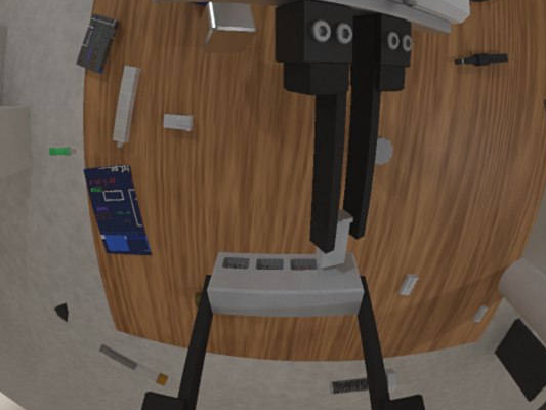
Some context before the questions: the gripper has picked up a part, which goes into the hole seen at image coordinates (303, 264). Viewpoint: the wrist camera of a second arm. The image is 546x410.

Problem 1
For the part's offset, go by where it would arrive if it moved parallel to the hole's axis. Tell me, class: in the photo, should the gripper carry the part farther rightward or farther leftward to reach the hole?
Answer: It should carry it farther leftward.
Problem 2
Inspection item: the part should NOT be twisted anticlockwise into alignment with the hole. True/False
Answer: True
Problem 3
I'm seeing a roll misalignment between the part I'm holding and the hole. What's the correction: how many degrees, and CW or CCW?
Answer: 15.7° CW
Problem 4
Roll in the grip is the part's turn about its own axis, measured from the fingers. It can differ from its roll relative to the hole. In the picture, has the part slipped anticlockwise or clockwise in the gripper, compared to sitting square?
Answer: clockwise
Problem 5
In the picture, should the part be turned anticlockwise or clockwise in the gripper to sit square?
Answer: anticlockwise
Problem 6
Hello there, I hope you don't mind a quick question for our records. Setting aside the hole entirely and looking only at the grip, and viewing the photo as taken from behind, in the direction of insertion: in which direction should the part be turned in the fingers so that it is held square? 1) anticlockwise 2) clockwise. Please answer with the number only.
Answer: 1
